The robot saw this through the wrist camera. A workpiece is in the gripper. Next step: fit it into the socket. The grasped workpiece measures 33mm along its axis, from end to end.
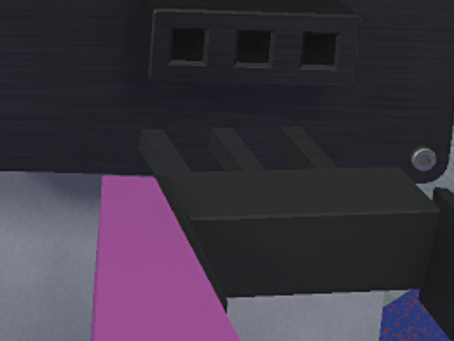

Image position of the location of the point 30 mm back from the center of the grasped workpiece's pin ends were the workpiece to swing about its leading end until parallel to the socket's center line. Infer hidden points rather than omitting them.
(273, 222)

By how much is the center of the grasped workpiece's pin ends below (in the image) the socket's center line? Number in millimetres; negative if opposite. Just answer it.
8

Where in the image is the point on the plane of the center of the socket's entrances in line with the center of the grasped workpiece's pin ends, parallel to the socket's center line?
(192, 93)

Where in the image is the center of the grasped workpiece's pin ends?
(220, 137)

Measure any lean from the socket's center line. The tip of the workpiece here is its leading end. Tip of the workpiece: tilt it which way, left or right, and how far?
8° to the right

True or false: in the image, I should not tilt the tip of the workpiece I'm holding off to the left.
True

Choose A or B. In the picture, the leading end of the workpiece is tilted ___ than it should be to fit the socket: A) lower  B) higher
B

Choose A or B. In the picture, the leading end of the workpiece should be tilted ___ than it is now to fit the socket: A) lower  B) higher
A

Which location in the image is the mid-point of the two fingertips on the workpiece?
(293, 237)

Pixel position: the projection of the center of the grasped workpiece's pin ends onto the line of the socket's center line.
(289, 89)

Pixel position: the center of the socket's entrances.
(254, 49)
